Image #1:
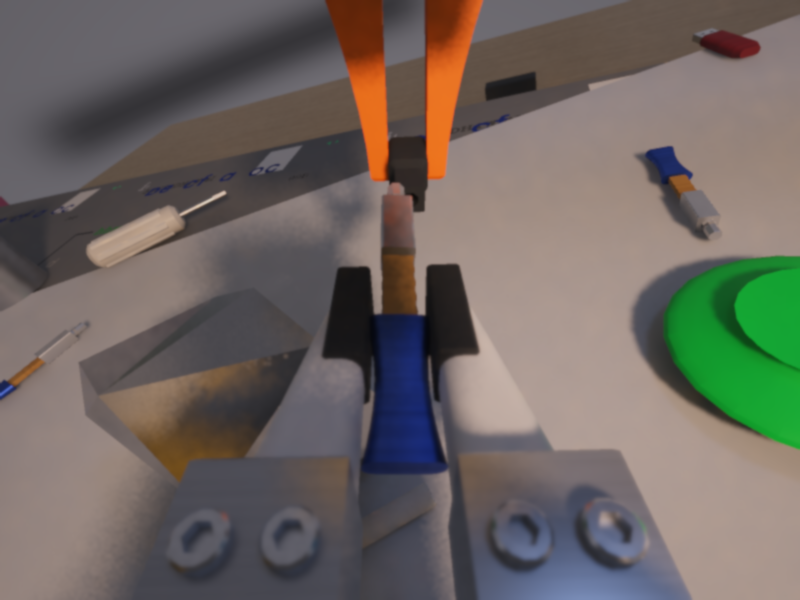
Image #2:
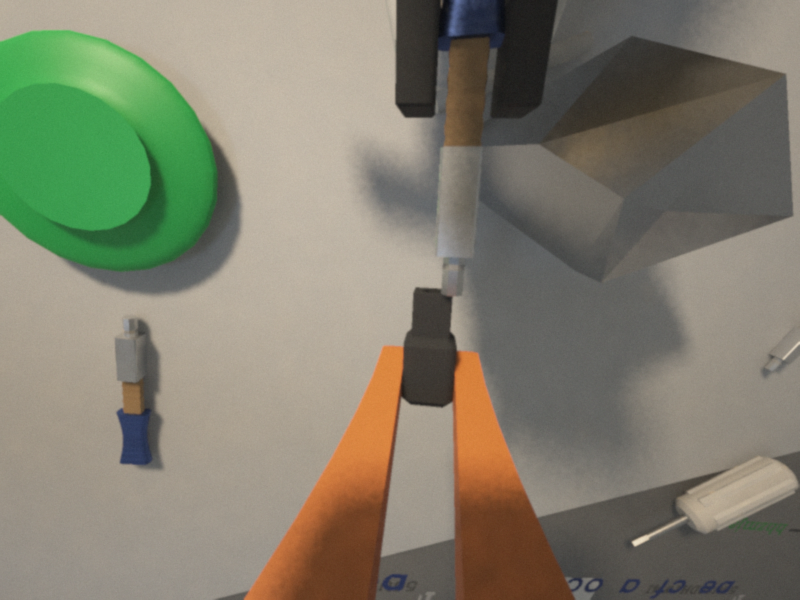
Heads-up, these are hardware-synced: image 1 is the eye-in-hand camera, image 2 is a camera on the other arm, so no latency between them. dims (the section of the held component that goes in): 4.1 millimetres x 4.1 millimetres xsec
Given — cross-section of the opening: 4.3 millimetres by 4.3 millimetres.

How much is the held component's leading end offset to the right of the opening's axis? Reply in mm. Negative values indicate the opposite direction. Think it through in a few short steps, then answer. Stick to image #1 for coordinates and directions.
Leading end at (395, 189), opening at (410, 200)
Gap along the axis ≈ 0.2 mm
Pushed straight in, it lands at (395, 189)
Its miss has a component of 14.0 px to the left
Scale that way ≈ 3.95 px/mm
Offset = 14.0 / 3.95 = 3.5 mm
Answer: -3.5
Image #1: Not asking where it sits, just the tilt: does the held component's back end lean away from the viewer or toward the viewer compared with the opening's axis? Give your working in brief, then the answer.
Leading end at (395, 189)
50 mm back along its center line: (401, 357)
If it were straight, that would be at (401, 364)
The difference has a component of 6.7 px toward the viewer
At about 3.1 px/mm, that's 6.7 / 3.1 = 2.2 mm
Its back end leans asin(2.2 / 50) = 3° that way, so its leading end points away from the viewer
Answer: toward
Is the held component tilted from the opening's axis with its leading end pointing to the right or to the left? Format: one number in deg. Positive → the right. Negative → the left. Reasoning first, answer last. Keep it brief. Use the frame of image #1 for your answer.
Leading end at (395, 189)
50 mm back along its center line: (401, 357)
If it were straight, that would be at (401, 364)
The difference has a component of 0.1 px to the right
At about 5.95 px/mm, that's 0.1 / 5.95 = 0.0 mm
Its back end leans asin(0.0 / 50) = 0° that way
Answer: 0
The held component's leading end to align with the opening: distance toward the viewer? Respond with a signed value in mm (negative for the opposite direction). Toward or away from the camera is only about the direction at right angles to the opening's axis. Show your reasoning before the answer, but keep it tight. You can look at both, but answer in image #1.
Image #1: leading end at (395, 189), opening at (410, 200)
Image #2: leading end at (451, 294), opening at (433, 291)
Let g be the gap along the axis, d the offset away from image #1's camera, and s the offset to the right in image #1
s ≈ -3.5 mm
In image #1 it looks -2.8 mm out along the axis: 0.59 g + 0.8 d + 0.02 s = -2.8
In image #2 it looks -0.4 mm out along the axis: 0.99 g + 0.17 d - 0.01 s = -0.4
Solving: g = 0.2 mm, d = -3.5 mm
Answer: -3.5
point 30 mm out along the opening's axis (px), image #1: (416, 287)
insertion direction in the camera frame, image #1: [-0.02, -0.77, 0.63]
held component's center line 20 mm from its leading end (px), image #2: (459, 186)
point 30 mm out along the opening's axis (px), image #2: (441, 135)
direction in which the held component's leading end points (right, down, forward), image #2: [-0.03, 0.98, 0.22]
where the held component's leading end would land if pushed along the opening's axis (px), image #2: (451, 295)
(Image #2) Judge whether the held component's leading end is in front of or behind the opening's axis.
in front
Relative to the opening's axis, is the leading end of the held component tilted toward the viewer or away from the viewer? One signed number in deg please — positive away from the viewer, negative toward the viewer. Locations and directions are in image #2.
+2
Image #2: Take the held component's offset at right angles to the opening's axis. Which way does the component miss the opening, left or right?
right
